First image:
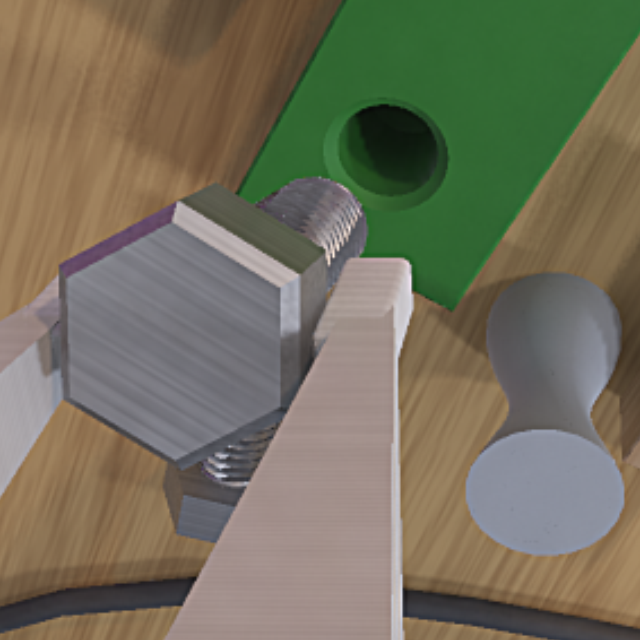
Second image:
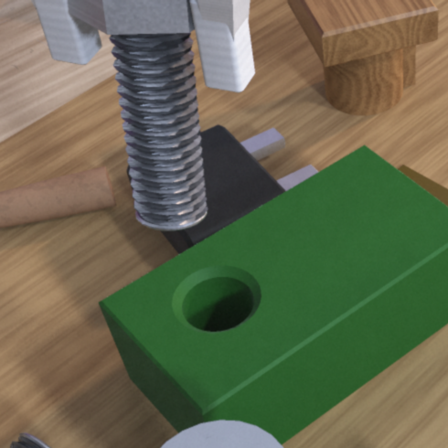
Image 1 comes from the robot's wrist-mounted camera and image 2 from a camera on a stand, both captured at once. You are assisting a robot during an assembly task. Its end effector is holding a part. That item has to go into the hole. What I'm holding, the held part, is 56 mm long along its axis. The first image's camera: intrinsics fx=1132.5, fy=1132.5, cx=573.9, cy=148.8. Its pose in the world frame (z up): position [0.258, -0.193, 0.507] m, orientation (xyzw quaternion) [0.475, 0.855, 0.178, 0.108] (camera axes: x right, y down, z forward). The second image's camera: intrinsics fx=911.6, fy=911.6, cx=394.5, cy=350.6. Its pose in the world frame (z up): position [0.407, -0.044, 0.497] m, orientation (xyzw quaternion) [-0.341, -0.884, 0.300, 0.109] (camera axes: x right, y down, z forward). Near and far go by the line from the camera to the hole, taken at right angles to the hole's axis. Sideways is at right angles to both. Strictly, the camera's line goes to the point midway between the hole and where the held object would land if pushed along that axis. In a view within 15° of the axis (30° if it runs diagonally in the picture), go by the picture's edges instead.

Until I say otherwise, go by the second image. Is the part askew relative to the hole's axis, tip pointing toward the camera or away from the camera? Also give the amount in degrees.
14° toward
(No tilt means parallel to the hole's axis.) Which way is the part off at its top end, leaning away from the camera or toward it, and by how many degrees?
Away from the camera, 14°
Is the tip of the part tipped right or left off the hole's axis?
Left
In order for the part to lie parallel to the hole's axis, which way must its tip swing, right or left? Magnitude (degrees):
8° right
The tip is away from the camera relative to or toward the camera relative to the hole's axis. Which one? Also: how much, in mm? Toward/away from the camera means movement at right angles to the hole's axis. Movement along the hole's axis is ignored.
3.5 mm away
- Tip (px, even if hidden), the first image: [317, 226]
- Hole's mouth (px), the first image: [386, 155]
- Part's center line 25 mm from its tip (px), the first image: [267, 267]
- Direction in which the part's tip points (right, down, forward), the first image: [0.03, -0.14, 0.99]
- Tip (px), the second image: [171, 214]
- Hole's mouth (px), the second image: [216, 298]
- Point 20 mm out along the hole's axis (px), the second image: [201, 240]
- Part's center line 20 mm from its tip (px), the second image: [162, 128]
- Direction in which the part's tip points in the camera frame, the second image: [-0.05, 0.79, 0.61]
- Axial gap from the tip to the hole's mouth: 26.3 mm
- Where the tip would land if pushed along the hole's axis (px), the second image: [194, 292]
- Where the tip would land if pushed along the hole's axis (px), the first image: [351, 154]
